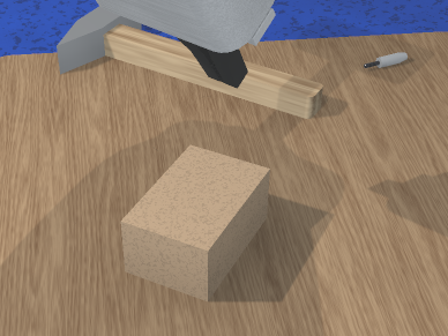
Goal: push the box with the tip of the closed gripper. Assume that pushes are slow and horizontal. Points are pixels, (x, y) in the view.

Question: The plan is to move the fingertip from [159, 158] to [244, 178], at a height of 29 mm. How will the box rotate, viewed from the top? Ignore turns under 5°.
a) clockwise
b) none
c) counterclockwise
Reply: a
